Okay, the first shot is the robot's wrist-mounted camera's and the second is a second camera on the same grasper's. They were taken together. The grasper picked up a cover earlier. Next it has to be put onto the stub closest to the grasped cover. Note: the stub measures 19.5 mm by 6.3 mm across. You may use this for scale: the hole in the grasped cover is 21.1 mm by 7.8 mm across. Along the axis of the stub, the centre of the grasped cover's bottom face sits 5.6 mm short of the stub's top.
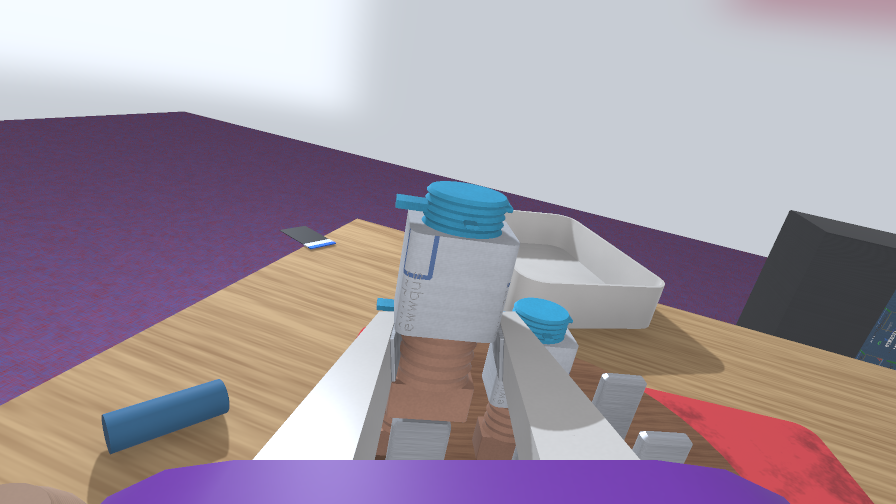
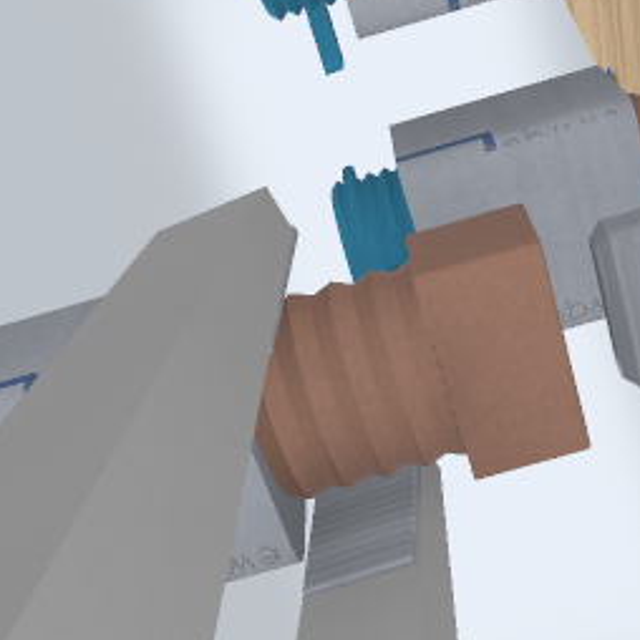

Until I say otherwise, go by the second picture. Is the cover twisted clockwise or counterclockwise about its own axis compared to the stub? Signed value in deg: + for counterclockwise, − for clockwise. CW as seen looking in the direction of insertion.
0

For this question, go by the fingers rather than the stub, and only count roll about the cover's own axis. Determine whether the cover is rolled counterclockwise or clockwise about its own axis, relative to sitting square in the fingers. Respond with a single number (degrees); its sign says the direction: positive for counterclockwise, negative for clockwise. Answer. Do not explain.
6

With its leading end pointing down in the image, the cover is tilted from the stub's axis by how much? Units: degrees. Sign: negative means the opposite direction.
0
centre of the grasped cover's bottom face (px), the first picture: (425, 407)
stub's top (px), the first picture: (422, 419)
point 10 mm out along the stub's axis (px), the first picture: (427, 395)
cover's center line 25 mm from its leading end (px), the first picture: (438, 341)
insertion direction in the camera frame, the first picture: [-0.18, 0.91, 0.37]
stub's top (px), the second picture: (605, 309)
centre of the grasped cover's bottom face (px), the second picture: (557, 325)
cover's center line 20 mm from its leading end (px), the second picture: (379, 375)
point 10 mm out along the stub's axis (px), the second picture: (516, 334)
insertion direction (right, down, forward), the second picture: [0.96, -0.27, -0.04]
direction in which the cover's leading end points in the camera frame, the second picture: [0.96, -0.27, -0.04]
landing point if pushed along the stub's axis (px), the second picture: (606, 311)
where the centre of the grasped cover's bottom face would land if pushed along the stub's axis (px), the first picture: (422, 420)
